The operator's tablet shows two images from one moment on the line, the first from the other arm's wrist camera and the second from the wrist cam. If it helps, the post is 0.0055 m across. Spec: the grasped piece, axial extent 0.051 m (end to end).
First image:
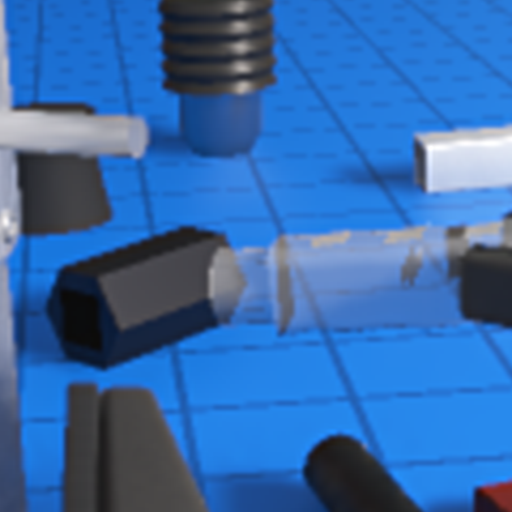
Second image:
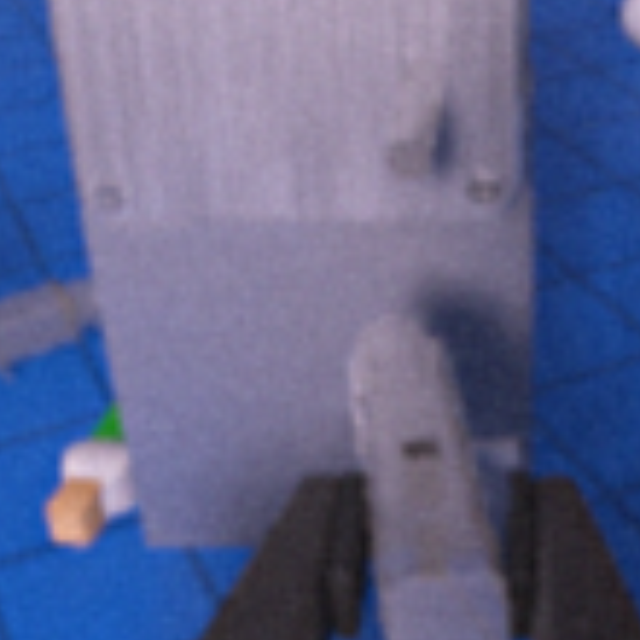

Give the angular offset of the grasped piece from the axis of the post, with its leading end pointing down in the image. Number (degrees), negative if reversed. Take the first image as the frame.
+8.0

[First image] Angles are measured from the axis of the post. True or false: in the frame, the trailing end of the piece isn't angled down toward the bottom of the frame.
True

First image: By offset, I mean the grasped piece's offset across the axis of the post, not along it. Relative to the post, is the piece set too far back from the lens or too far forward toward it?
Too far back from the lens, 4.1 mm.

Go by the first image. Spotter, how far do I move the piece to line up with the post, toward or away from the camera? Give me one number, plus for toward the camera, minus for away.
+4.1 mm

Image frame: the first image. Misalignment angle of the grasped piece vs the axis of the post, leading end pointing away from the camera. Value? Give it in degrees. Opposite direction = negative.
-8.2

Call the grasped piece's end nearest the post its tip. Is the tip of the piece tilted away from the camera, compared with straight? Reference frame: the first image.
No

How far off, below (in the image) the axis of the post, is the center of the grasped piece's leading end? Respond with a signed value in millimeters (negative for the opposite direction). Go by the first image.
+18.9

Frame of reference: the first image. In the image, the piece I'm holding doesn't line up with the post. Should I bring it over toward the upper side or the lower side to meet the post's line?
upper
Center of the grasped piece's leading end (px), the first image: (219,287)
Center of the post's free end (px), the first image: (137,137)
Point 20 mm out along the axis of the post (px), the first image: (277,145)
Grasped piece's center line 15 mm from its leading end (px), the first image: (331,282)
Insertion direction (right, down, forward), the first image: [-0.88, -0.08, 0.46]
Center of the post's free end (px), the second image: (408,160)
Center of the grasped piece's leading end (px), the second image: (394,353)
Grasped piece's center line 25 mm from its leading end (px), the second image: (416,464)
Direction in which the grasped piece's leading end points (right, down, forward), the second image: [-0.18, -0.46, 0.87]
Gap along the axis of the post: 11.7 mm
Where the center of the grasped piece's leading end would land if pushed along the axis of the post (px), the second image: (402,302)
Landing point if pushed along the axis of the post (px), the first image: (140,280)

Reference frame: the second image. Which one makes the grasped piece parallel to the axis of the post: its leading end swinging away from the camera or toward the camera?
Toward

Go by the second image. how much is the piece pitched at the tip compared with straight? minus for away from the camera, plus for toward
-7.2°

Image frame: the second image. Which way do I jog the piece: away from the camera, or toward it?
toward

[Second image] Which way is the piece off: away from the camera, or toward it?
away

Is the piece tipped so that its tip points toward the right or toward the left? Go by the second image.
Its tip points toward the left.

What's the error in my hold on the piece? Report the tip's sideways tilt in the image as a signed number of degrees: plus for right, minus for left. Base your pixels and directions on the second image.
-8.9°
